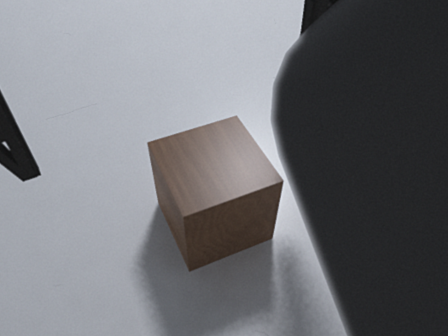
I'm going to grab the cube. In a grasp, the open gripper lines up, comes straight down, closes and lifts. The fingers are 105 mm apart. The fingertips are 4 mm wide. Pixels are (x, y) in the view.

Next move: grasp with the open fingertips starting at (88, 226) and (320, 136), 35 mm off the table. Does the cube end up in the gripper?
Yes
